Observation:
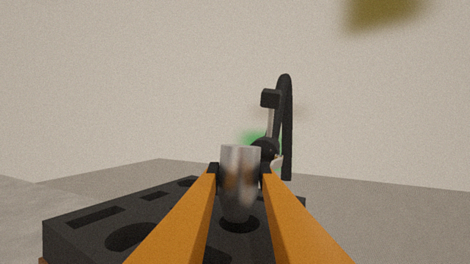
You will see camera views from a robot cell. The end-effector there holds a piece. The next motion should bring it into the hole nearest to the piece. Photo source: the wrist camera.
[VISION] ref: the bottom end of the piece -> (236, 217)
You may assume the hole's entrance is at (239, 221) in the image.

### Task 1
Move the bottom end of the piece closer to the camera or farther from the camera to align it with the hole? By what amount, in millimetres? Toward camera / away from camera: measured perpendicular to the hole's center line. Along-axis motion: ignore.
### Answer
Farther, 0.1 mm
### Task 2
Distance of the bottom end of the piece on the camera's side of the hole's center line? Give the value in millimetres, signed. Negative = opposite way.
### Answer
0.1
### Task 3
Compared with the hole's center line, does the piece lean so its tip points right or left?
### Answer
Left
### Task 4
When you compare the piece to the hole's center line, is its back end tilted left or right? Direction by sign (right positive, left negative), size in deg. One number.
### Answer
3
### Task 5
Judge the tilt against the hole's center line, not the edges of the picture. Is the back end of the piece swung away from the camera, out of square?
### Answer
Yes
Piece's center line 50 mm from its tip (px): (240, 153)
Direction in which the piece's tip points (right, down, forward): [-0.07, 1.00, -0.01]
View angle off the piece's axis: 66°
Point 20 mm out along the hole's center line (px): (239, 196)
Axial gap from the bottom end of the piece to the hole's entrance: 3.6 mm
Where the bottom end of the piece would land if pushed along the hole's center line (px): (235, 221)
